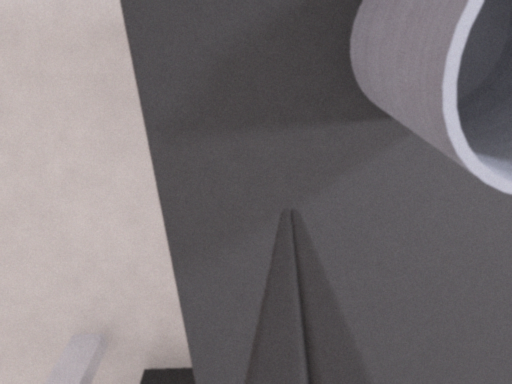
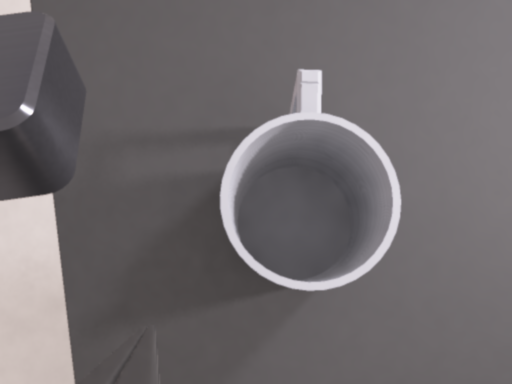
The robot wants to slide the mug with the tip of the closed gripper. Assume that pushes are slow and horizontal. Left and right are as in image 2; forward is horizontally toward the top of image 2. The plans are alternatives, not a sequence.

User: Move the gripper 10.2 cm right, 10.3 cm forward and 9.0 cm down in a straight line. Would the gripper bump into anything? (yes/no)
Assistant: yes

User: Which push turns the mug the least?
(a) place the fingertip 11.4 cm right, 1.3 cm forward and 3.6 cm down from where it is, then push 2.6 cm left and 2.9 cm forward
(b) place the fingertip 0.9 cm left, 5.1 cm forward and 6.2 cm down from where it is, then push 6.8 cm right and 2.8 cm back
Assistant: (a)
